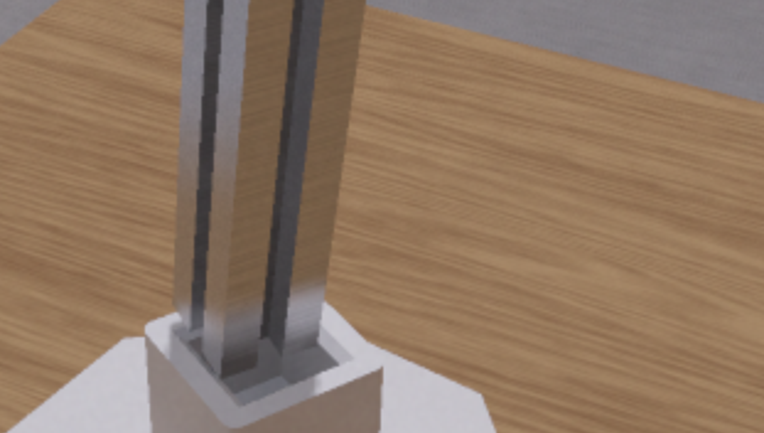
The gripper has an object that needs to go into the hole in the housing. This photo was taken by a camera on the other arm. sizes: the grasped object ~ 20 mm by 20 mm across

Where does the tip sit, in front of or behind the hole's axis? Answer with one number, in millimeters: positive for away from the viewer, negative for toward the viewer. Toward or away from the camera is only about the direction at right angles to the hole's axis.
+4
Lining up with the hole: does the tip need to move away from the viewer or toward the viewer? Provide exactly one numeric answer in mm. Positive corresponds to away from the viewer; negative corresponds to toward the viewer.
-4
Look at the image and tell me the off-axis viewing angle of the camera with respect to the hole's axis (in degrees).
49°
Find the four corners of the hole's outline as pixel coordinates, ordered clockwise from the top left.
[186, 333], [281, 296], [340, 356], [243, 397]
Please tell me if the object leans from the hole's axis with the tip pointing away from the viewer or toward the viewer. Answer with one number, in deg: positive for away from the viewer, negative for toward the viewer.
+8
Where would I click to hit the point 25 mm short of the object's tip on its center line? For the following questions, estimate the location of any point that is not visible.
[253, 229]
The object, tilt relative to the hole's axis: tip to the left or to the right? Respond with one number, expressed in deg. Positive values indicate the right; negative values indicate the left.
-4
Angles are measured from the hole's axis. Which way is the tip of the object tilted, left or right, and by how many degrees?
Left, 4 degrees
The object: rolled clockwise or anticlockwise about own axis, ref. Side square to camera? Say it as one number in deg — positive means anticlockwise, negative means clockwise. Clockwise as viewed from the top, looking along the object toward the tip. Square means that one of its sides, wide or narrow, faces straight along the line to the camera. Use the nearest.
+31
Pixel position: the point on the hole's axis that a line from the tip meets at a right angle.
[263, 337]
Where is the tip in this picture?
[244, 324]
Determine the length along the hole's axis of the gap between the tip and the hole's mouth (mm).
2 mm
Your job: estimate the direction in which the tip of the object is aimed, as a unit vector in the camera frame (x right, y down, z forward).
[-0.11, 0.69, 0.71]
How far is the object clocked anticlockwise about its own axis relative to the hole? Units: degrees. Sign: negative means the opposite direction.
-3
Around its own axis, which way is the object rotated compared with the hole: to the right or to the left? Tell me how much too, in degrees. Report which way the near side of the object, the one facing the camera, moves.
left, 3°
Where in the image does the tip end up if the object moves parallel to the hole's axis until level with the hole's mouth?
[244, 332]
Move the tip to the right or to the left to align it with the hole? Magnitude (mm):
right, 3 mm
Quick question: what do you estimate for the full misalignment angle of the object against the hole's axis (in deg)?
9°
